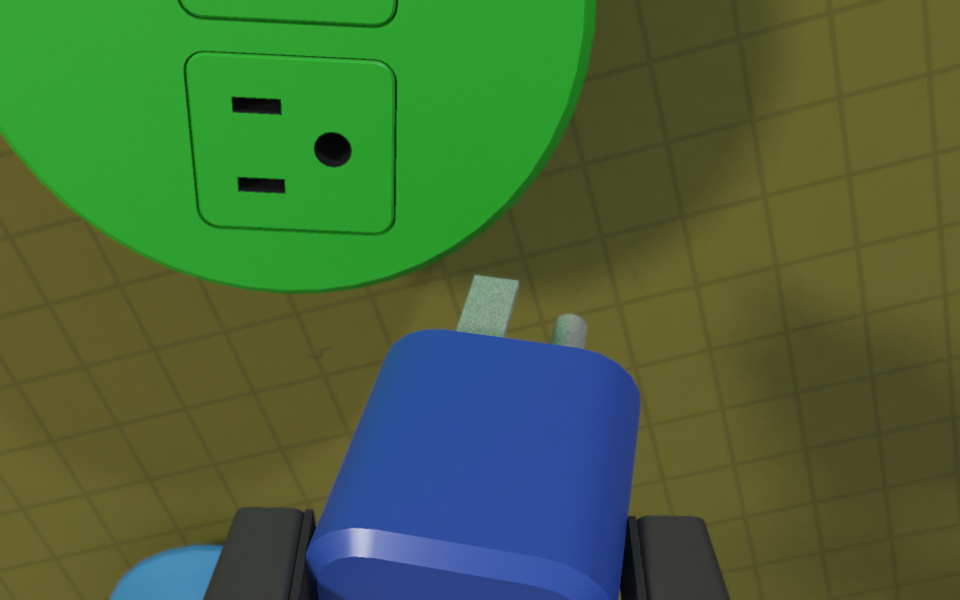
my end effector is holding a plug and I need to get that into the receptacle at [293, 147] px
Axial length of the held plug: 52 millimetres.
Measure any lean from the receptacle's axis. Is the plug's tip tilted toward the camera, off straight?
Yes.
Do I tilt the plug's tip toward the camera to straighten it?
No.
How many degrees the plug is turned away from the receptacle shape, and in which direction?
2° counterclockwise
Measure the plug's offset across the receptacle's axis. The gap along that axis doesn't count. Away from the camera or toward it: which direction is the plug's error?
Away from the camera.
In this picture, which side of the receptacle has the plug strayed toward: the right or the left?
It has strayed toward the right.
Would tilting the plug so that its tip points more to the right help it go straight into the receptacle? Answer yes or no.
no
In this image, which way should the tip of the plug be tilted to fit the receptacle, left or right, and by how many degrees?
Left, 10 degrees
